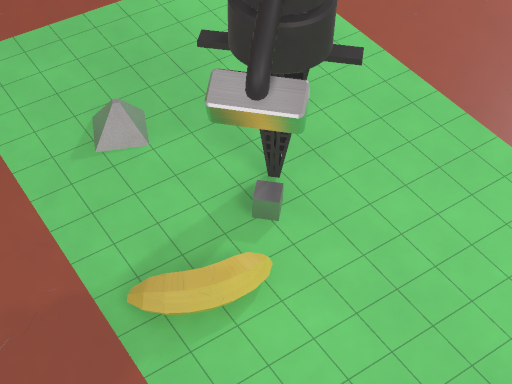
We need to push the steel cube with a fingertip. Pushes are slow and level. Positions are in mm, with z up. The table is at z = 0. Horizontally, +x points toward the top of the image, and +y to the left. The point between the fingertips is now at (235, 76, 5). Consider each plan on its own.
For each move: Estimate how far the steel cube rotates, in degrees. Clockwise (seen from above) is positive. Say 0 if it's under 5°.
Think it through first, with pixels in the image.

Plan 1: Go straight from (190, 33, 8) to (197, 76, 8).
Center of mass: (267, 200)
Path: (331, 211) to (277, 203)
The line of the push goes through the center of mass.
That leaves almost no lever to turn it.
Answer: 0

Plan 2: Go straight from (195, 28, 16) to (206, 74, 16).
Center of mass: (267, 200)
Path: (338, 199) to (279, 188)
Looking along the push, its line passes 10 mm right of the center of mass.
Pushing on the right turns it counterclockwise.
Answer: -15
